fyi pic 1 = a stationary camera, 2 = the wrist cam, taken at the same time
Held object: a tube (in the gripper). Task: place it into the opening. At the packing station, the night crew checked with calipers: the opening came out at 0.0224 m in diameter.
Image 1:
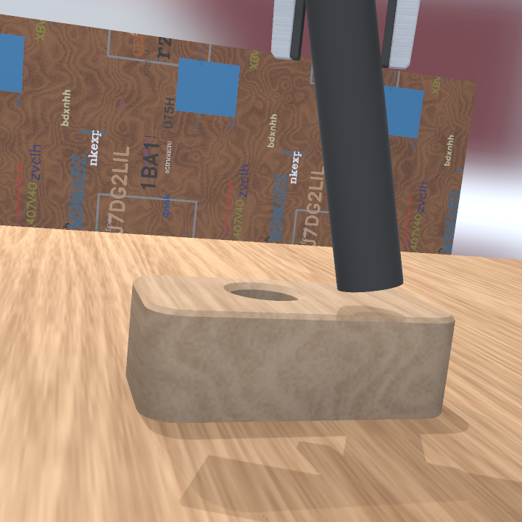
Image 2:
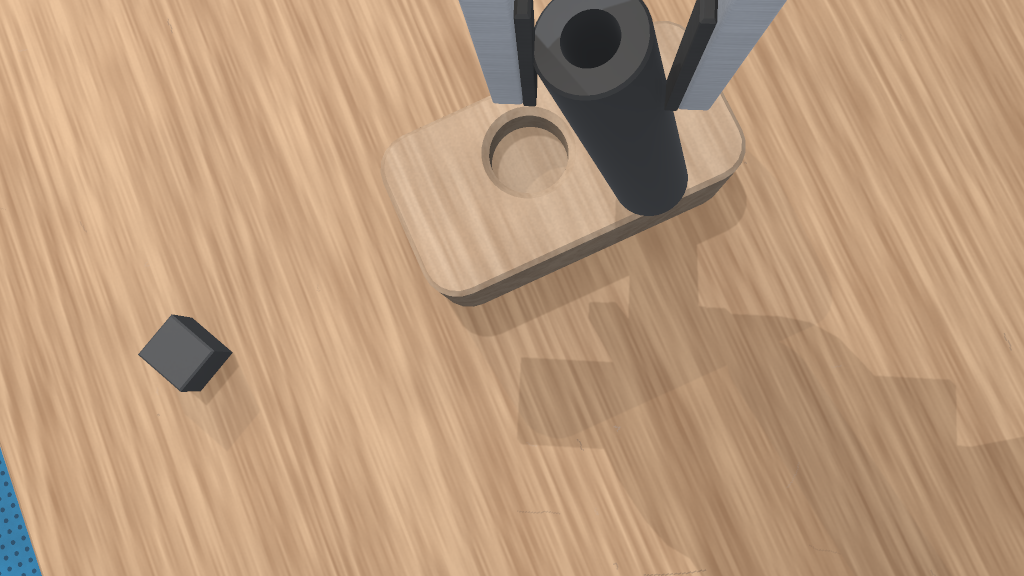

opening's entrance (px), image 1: [264, 291]
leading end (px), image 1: [370, 285]
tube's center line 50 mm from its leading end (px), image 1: [352, 115]
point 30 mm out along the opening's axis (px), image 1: [274, 197]
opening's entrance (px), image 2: [528, 151]
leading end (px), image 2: [649, 179]
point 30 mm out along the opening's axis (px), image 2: [524, 115]
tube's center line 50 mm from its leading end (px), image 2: [623, 116]
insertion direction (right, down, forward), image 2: [0.06, 0.12, 0.99]
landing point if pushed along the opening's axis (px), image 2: [646, 187]
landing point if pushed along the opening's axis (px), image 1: [366, 311]
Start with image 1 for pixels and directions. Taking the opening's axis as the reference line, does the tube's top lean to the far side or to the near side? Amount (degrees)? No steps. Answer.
far side, 1°
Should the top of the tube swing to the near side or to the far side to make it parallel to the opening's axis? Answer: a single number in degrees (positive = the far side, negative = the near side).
-1
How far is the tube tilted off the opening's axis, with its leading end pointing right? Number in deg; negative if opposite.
13
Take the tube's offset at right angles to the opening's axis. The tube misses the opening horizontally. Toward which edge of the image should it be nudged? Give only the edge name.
left
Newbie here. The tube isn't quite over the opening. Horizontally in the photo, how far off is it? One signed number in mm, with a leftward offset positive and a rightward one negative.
-31.8 mm
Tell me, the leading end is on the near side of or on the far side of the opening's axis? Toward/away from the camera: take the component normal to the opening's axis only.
near side
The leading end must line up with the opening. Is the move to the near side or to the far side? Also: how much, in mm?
far side, 11.7 mm
